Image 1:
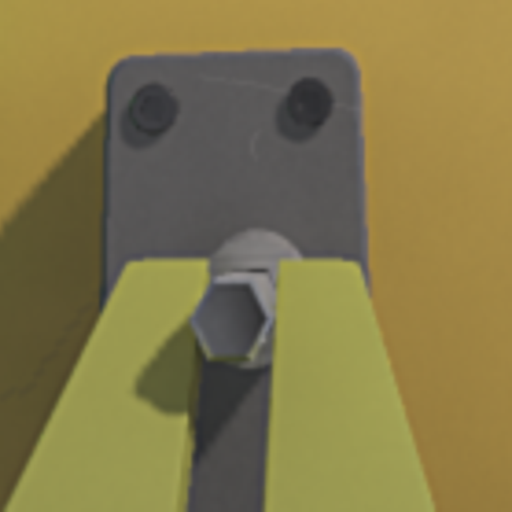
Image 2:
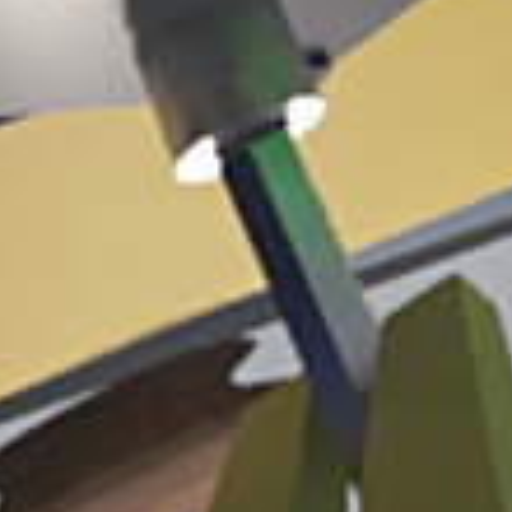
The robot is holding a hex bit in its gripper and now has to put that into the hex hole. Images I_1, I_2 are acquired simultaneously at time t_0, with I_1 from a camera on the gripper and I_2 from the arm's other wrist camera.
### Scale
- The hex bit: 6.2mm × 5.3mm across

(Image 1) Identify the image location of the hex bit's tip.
[249, 304]
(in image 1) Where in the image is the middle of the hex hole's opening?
[250, 302]
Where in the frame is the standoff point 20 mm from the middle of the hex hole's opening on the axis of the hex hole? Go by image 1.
[233, 340]
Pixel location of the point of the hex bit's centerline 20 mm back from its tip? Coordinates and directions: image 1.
[239, 313]
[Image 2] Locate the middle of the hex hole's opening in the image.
[251, 139]
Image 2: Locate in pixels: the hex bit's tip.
[252, 145]
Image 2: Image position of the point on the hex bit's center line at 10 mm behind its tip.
[314, 285]
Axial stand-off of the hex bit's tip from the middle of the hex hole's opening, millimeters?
0.4 mm
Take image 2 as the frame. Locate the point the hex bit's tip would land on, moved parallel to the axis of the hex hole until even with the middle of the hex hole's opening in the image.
[250, 139]
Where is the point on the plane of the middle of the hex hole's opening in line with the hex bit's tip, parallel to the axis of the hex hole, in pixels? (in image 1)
[250, 303]
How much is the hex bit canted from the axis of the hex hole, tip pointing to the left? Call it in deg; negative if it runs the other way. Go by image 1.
+1
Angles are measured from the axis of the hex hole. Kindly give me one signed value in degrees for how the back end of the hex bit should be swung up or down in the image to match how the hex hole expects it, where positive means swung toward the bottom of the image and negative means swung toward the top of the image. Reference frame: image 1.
+6°
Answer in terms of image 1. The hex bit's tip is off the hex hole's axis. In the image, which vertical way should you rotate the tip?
Up
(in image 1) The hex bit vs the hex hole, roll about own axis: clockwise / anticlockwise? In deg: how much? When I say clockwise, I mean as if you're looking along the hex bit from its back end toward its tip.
clockwise, 2°
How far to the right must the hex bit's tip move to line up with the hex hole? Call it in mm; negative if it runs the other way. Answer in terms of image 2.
+0.1
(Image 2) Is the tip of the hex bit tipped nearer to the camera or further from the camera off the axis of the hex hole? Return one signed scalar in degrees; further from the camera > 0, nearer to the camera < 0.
-6
